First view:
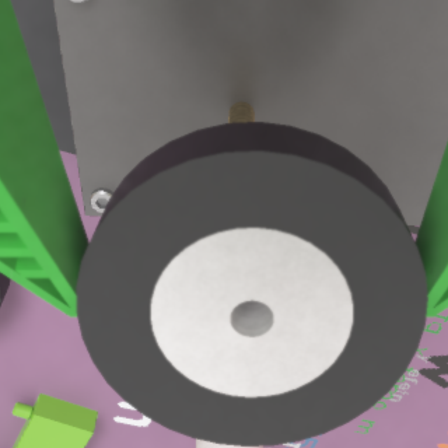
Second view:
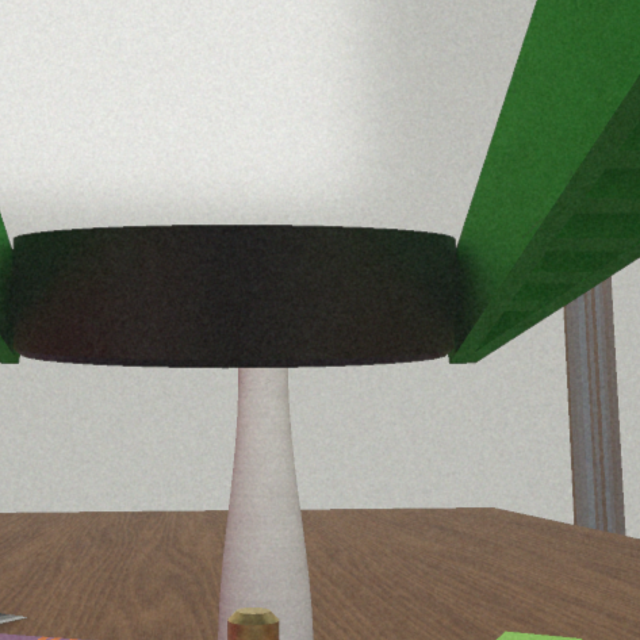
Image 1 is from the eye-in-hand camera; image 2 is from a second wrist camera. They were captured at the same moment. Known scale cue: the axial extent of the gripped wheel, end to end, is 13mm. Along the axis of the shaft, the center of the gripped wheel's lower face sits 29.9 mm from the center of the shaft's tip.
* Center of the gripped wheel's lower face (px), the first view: [252, 274]
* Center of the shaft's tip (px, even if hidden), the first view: [240, 183]
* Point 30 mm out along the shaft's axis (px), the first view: [239, 280]
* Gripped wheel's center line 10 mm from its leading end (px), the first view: [252, 308]
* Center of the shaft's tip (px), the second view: [253, 610]
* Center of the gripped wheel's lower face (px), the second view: [234, 351]
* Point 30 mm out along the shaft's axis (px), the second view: [251, 351]
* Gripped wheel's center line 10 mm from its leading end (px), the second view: [234, 266]
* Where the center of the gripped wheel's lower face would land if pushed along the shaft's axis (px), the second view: [235, 612]
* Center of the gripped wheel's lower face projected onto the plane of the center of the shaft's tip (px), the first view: [251, 178]

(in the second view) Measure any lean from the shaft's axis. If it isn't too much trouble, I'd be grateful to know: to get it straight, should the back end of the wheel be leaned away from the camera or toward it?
Away

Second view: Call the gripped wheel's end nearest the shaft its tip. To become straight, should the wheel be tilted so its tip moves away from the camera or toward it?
It should be tilted so its tip moves toward the camera.

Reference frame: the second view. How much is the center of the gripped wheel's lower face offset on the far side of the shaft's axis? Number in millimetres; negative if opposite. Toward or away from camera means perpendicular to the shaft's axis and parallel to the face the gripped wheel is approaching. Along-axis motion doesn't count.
-1

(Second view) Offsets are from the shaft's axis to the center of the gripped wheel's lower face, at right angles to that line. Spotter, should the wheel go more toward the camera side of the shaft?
No
